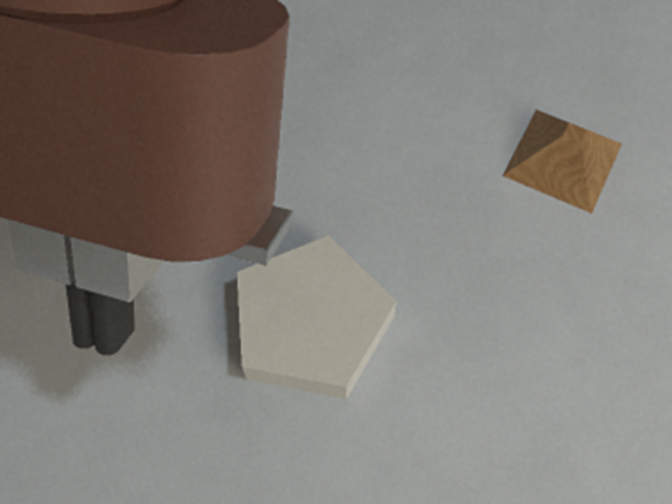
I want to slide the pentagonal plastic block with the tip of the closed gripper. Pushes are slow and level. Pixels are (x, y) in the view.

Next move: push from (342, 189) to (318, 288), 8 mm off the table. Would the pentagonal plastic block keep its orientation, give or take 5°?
Yes
